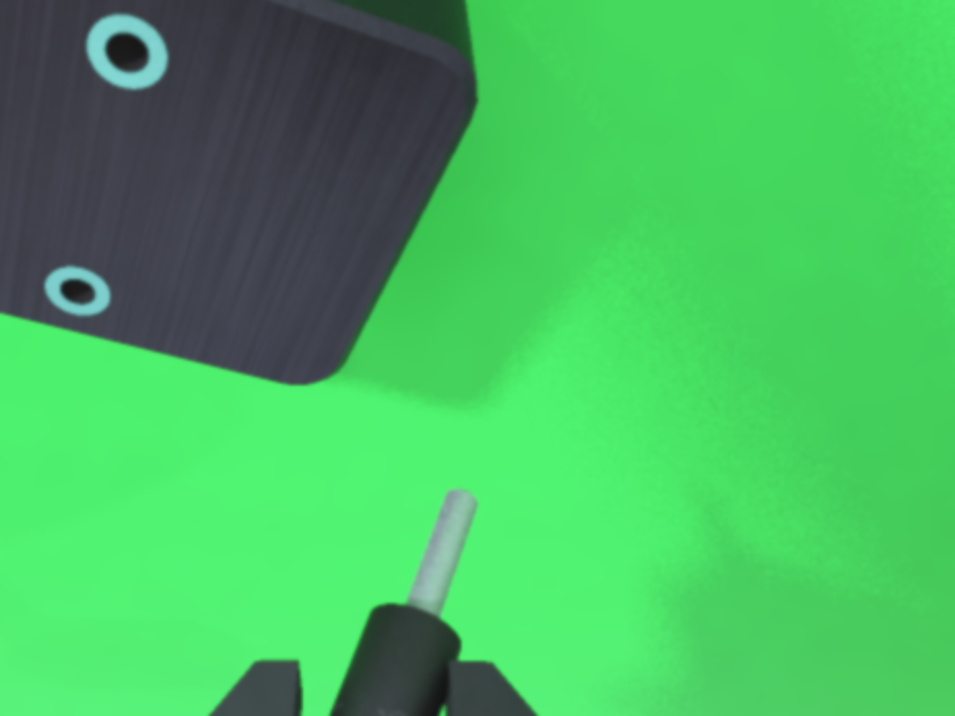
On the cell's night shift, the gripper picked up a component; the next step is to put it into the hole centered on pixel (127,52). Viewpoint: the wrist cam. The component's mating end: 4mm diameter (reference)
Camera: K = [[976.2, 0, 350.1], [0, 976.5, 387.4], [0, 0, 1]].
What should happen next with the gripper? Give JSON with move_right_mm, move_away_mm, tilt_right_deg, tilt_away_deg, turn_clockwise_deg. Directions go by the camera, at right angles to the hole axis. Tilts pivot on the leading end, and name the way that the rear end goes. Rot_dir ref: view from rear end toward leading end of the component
{"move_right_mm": -40.1, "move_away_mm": -35.1, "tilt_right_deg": 19, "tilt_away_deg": -3, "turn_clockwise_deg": 0}
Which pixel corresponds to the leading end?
(463, 496)
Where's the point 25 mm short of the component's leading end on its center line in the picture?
(393, 692)
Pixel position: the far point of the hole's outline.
(129, 73)
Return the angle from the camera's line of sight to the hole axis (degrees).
31.2°
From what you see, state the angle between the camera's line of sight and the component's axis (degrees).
55.0°
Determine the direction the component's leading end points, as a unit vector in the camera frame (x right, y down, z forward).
[0.35, -0.70, 0.62]
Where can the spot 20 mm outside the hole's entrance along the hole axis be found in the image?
(90, 163)
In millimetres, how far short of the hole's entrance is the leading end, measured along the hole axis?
28.7 mm
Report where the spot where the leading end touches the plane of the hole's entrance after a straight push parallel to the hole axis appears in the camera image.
(449, 322)
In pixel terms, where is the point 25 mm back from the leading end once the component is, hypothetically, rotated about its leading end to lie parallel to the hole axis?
(479, 705)
